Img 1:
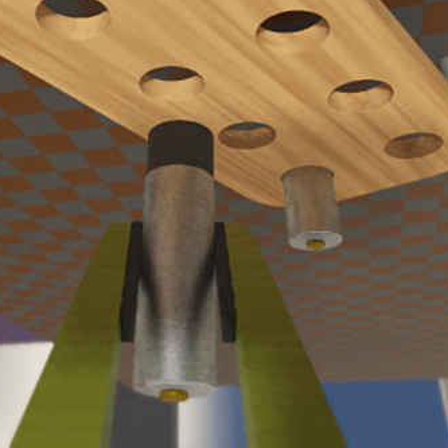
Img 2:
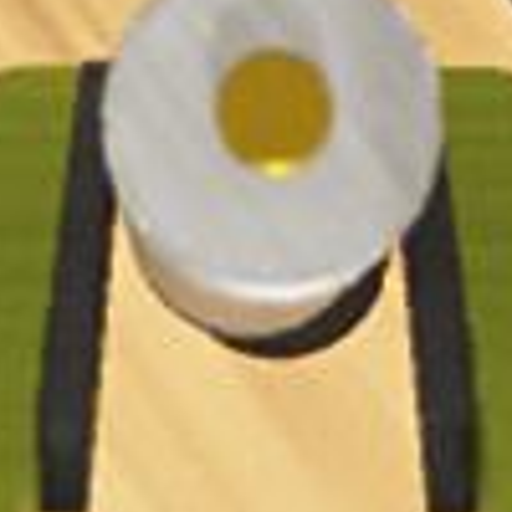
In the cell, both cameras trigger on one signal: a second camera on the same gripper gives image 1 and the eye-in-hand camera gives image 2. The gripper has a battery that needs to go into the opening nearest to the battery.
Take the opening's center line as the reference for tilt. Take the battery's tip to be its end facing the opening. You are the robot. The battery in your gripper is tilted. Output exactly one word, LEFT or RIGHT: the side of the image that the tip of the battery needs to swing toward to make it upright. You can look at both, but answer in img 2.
RIGHT
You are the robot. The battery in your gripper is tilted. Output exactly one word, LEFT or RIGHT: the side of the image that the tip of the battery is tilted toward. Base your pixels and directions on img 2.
LEFT
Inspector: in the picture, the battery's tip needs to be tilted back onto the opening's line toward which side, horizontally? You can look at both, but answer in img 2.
Right
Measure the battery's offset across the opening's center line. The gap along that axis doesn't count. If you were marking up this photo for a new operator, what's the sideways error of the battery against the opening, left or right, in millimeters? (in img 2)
Left, 2.1 mm
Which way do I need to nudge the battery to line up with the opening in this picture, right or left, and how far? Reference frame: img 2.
Right, 2.1 mm
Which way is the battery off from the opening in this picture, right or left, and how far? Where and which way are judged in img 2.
Left, 2.1 mm
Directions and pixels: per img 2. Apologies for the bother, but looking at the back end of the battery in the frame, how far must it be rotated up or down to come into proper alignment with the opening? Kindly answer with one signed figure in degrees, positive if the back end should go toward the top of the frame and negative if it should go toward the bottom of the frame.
+2°
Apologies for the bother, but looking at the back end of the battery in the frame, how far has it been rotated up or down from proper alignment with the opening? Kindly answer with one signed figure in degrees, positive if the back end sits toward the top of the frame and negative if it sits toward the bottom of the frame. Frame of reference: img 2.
-2°
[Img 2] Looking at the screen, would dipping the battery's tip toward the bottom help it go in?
Yes
